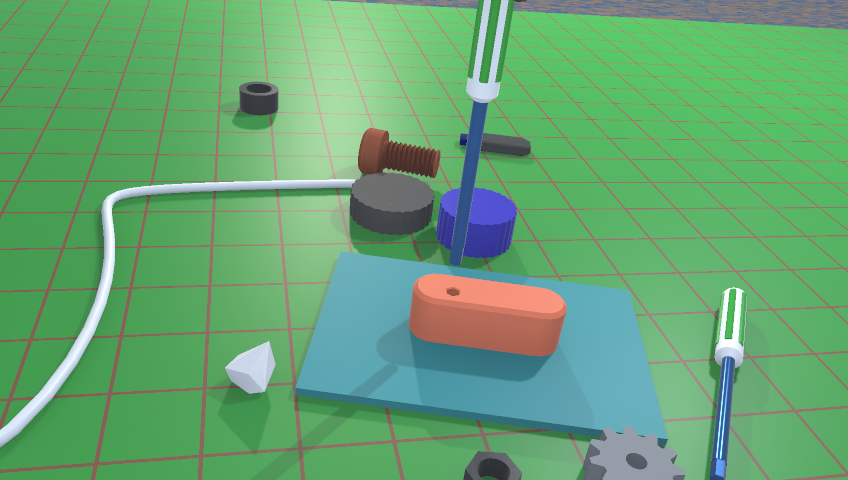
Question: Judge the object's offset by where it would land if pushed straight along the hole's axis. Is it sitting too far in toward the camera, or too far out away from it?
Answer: Too far out away from it
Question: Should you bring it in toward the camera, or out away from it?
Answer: In toward the camera
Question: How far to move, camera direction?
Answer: 3.2 mm toward the camera.
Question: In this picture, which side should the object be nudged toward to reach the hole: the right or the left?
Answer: It should be nudged toward the right.
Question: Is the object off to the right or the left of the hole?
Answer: It's off to the left.
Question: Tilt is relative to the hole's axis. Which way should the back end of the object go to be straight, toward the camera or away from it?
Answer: Away from the camera, by 4°.
